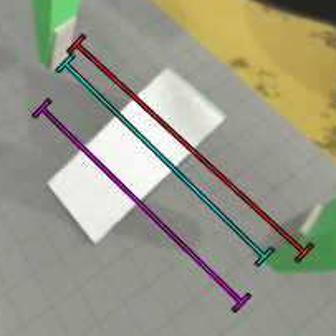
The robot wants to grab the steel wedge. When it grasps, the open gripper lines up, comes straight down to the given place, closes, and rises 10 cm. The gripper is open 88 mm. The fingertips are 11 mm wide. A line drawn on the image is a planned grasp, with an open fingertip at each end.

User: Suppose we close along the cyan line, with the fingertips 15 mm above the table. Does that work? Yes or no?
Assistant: Yes
